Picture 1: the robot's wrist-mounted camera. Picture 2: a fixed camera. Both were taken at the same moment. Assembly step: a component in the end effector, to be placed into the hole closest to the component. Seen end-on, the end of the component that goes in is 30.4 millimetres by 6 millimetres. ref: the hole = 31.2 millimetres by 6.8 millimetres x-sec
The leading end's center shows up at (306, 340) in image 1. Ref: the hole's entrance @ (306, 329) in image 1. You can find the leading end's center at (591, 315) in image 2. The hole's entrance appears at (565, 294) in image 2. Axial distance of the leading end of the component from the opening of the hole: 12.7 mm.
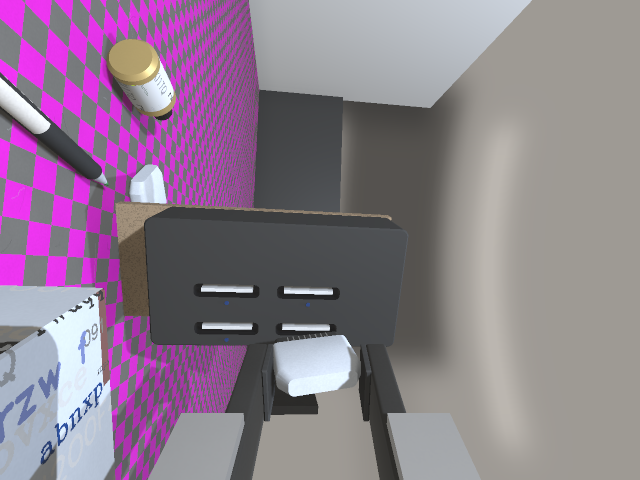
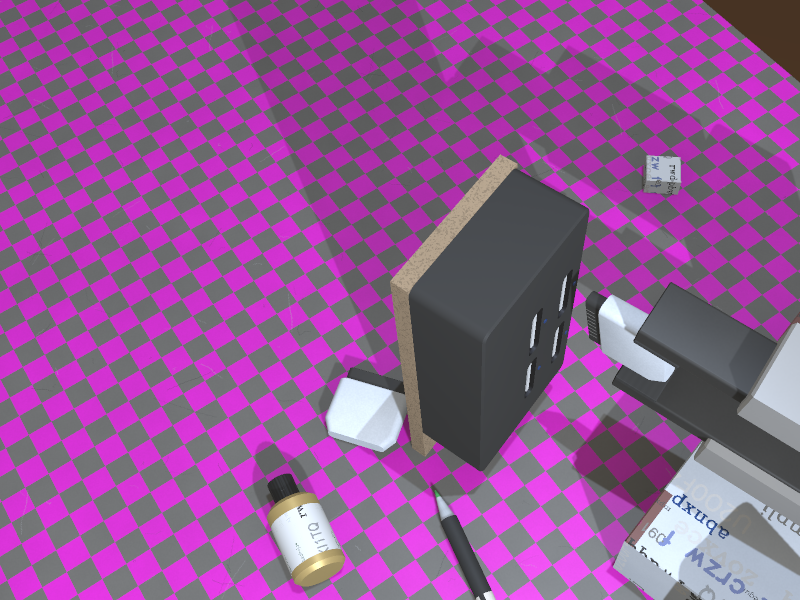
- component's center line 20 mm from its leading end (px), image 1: (315, 363)
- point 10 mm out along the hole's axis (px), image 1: (307, 340)
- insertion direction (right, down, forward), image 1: [-0.10, -0.25, 0.96]
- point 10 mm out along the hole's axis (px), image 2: (587, 308)
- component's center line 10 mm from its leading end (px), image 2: (614, 328)
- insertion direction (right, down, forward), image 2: [-0.79, -0.50, 0.34]
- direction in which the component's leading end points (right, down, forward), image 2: [-0.75, -0.47, 0.47]
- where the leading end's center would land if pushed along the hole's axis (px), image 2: (562, 298)
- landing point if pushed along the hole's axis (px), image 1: (305, 326)
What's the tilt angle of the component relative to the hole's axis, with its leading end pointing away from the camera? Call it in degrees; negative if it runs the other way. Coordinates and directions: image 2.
8.1
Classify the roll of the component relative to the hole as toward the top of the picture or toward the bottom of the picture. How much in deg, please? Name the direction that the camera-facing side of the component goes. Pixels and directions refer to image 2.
4.1° down
